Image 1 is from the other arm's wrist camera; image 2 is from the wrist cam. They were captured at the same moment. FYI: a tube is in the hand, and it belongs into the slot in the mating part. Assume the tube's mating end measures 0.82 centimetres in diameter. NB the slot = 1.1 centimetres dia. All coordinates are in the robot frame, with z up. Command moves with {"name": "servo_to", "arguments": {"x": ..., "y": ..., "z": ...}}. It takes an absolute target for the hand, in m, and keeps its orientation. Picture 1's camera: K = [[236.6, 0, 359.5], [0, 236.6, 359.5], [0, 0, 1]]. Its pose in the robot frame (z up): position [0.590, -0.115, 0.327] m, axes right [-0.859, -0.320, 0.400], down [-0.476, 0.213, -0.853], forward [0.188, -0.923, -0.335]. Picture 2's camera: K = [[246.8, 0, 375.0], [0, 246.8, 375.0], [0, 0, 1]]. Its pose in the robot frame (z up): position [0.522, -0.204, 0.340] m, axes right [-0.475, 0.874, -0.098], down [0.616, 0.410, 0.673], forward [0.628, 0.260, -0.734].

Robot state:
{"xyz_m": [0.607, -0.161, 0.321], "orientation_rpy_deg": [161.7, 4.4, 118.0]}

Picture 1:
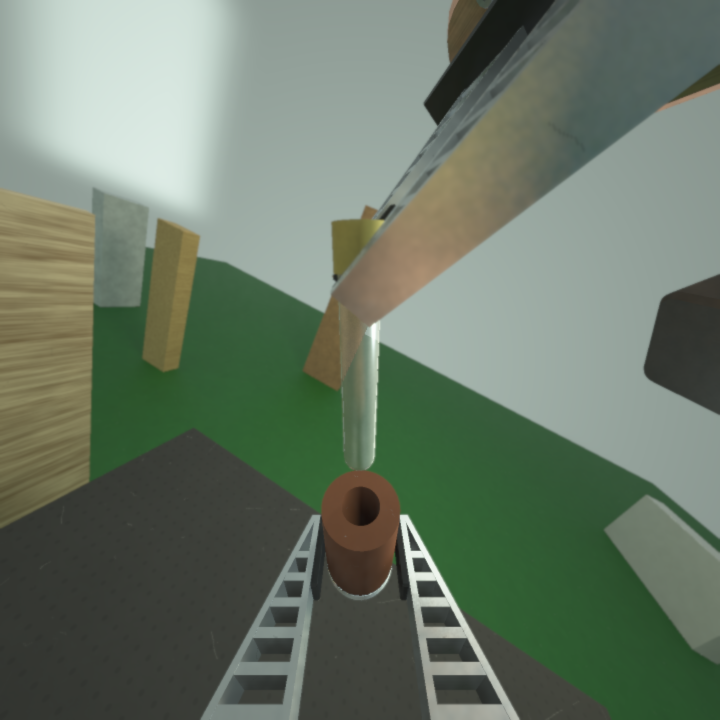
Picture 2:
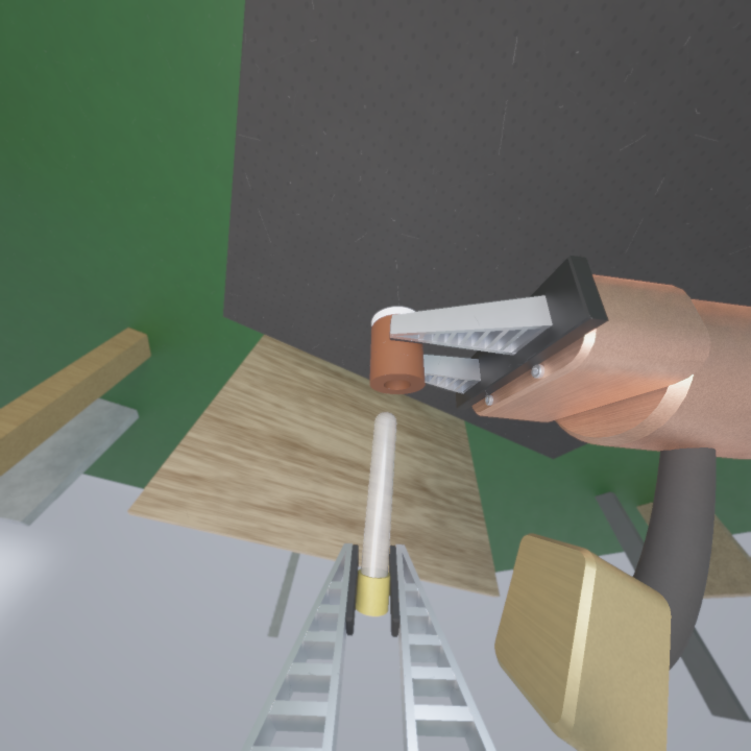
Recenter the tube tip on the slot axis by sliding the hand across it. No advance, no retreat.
{"name": "servo_to", "arguments": {"x": 0.605, "y": -0.157, "z": 0.321}}
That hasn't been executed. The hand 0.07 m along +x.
{"name": "servo_to", "arguments": {"x": 0.677, "y": -0.161, "z": 0.321}}
